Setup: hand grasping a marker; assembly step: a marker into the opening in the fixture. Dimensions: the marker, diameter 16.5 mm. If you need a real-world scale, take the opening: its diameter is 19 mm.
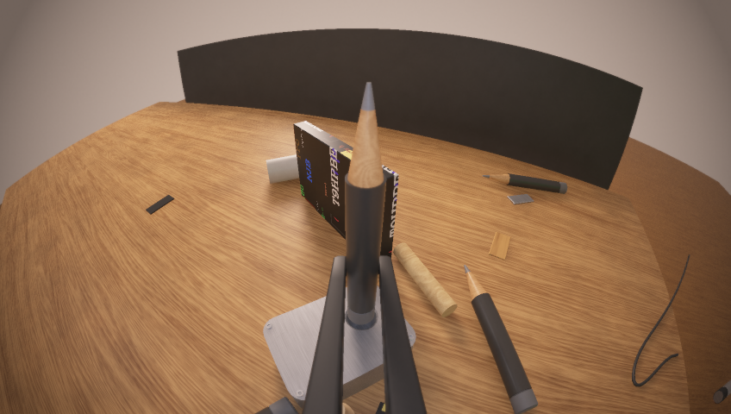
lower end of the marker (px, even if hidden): [360, 314]
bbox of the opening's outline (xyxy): [346, 304, 376, 328]
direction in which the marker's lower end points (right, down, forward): [-0.03, 0.81, 0.59]
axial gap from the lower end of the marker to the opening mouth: 4 mm
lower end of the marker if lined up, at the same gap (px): [361, 312]
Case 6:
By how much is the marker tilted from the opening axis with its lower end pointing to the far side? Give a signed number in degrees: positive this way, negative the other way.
0
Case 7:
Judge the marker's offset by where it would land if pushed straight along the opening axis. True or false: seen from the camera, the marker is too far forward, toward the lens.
True
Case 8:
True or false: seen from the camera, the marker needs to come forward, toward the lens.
False
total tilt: 1°
